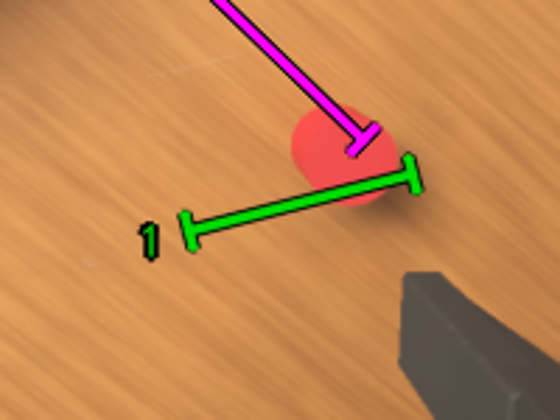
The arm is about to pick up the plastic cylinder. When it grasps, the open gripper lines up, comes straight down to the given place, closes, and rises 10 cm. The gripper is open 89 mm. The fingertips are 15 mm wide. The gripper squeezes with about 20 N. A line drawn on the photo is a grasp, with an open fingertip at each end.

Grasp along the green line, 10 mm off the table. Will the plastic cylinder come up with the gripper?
No.
